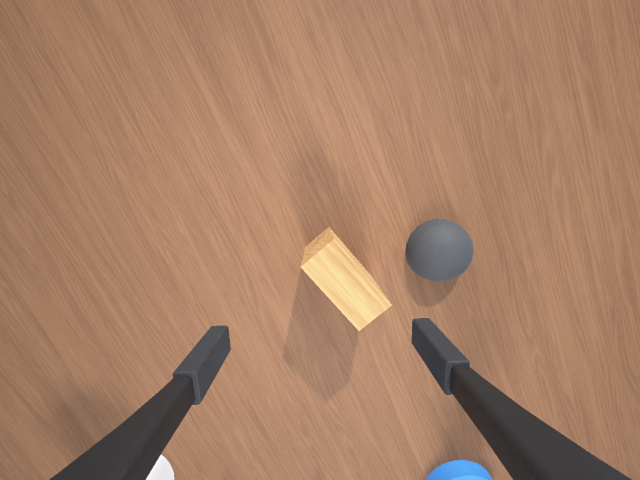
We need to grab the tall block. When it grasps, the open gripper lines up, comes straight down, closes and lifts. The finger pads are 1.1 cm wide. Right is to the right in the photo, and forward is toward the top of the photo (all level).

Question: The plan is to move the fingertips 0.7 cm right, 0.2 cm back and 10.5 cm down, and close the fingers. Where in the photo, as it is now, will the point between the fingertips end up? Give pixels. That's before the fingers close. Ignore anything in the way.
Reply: (326, 271)

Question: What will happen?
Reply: It's held firmly, and lifts cleanly.

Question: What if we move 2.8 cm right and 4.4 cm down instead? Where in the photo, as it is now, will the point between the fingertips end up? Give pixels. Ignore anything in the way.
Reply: (363, 296)

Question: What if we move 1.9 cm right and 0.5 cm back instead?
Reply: (360, 344)

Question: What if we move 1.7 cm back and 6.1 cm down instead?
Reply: (319, 309)

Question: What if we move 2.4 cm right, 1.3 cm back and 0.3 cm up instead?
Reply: (372, 363)
